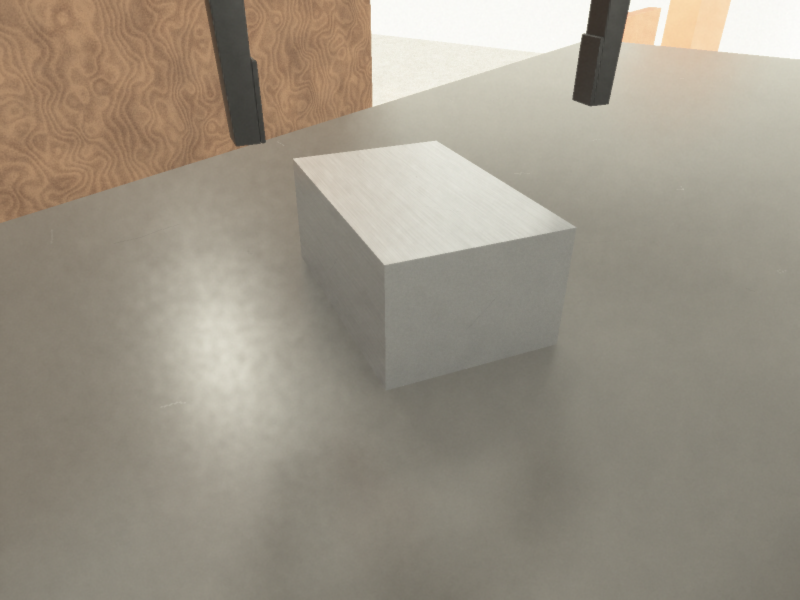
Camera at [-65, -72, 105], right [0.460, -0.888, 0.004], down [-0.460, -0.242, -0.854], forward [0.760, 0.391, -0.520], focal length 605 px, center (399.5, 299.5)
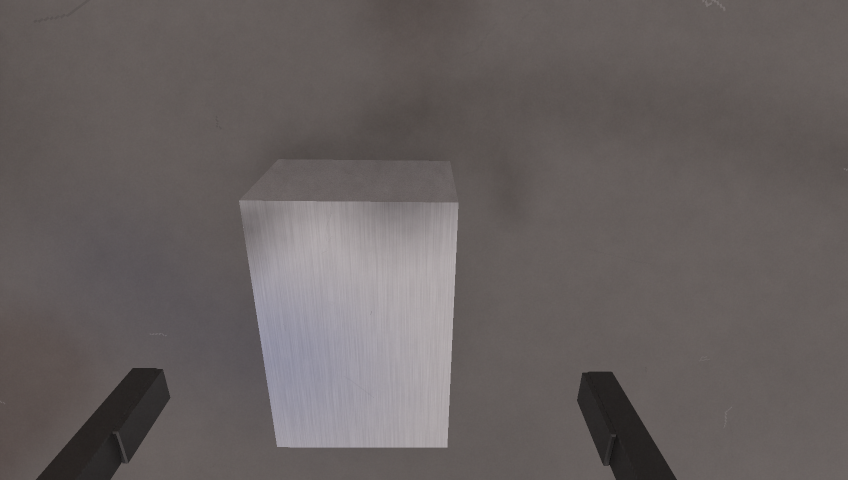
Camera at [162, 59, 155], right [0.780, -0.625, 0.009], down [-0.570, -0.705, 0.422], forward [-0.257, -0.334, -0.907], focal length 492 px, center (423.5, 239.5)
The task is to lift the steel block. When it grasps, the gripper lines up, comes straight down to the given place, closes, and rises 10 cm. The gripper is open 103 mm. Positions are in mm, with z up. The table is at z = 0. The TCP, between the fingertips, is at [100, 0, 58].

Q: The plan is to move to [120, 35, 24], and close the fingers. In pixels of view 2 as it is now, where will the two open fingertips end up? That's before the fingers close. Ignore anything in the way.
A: [172, 188] and [542, 193]

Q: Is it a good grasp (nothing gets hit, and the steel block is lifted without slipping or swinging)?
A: No
